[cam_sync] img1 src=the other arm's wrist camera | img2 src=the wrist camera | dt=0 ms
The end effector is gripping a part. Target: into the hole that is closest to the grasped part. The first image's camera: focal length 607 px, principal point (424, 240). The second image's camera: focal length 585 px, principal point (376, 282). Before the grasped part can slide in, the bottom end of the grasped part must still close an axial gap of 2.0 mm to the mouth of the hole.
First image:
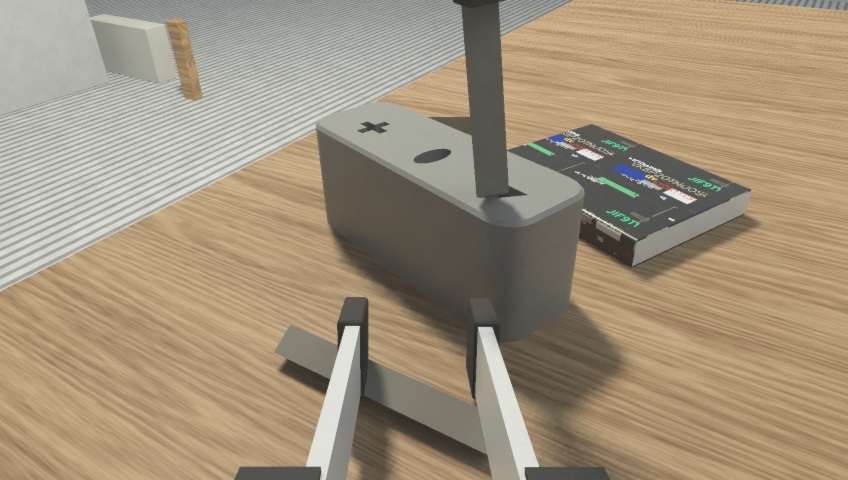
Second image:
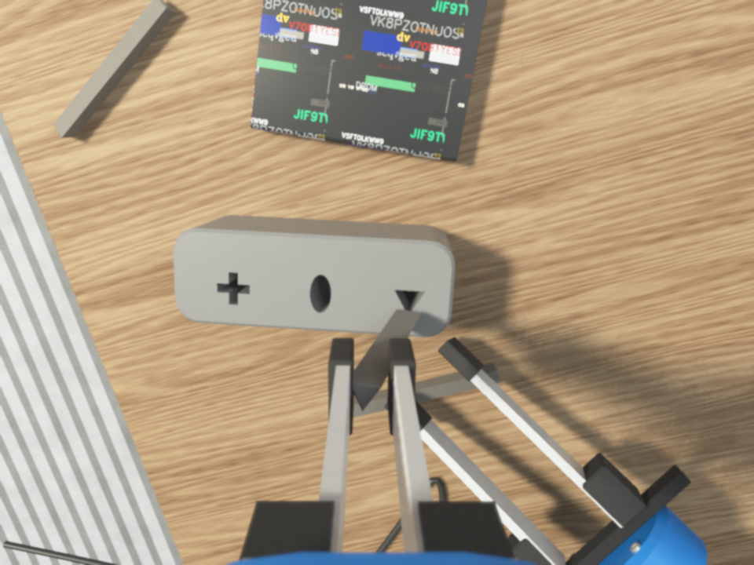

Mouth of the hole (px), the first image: (505, 191)
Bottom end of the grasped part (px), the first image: (490, 193)
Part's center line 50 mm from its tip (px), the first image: (480, 37)
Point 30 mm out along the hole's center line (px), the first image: (510, 107)
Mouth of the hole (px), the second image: (409, 299)
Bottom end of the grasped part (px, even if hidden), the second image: (408, 317)
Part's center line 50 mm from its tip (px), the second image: (385, 356)
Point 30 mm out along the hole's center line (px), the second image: (408, 319)
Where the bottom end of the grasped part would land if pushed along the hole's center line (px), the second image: (408, 315)
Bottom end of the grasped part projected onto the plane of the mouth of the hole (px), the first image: (490, 198)

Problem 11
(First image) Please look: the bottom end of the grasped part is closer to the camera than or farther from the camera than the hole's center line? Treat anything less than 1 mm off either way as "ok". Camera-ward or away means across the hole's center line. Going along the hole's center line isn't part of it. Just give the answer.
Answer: Closer

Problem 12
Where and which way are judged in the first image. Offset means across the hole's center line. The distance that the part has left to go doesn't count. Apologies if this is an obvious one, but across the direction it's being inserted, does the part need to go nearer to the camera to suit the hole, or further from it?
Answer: further

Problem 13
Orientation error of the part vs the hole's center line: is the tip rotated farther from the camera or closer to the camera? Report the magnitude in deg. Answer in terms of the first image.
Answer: Closer, 6.0°

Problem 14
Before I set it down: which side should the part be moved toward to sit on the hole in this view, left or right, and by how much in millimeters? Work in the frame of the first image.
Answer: Right, 5.0 millimeters

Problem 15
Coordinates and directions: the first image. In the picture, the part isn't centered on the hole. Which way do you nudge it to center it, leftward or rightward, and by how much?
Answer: Rightward, 5.0 mm

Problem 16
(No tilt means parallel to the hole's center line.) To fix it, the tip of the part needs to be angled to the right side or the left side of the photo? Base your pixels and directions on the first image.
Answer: It needs to be angled to the left side.

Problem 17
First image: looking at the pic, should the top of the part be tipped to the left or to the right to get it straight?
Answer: right

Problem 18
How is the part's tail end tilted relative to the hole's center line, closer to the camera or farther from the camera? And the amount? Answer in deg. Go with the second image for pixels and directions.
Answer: Closer, 0.2°
